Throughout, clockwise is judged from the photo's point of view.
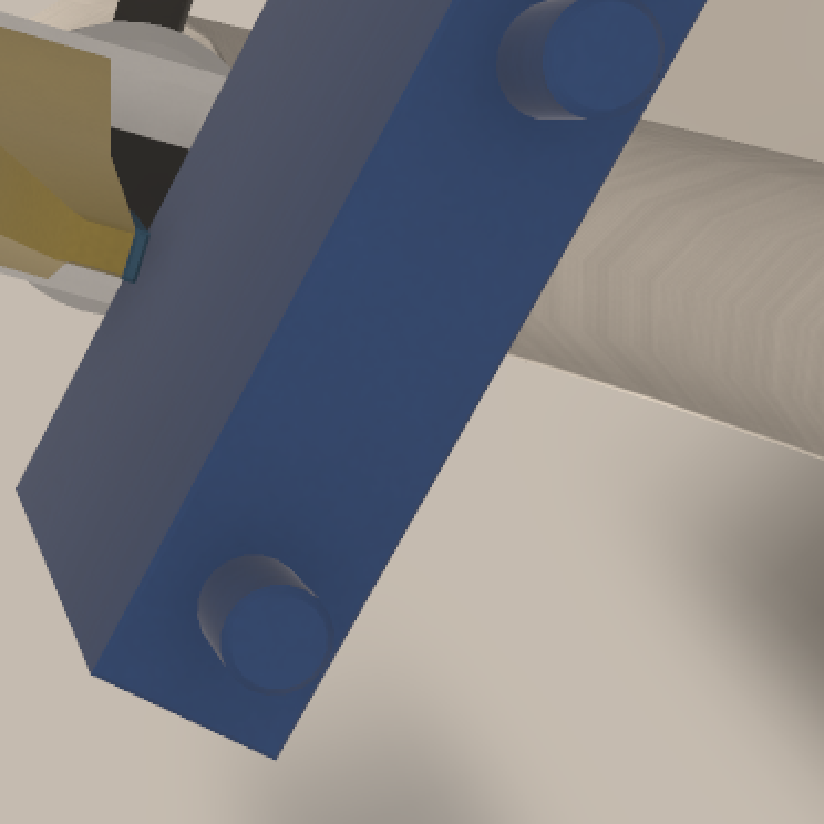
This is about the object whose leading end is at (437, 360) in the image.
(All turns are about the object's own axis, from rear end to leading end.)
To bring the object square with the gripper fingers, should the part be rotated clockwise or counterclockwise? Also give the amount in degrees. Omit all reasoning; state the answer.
11° counterclockwise
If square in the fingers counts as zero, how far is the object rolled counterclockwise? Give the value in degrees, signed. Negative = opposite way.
-11
